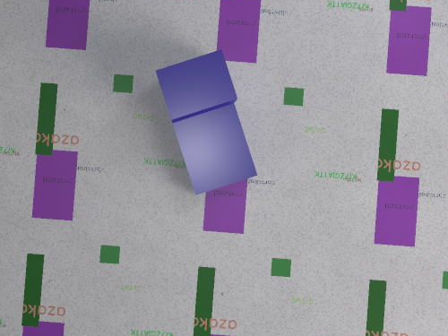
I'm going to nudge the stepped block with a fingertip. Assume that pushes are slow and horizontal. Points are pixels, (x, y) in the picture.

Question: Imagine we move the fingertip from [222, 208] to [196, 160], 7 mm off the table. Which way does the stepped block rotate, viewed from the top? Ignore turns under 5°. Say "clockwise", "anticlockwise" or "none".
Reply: clockwise
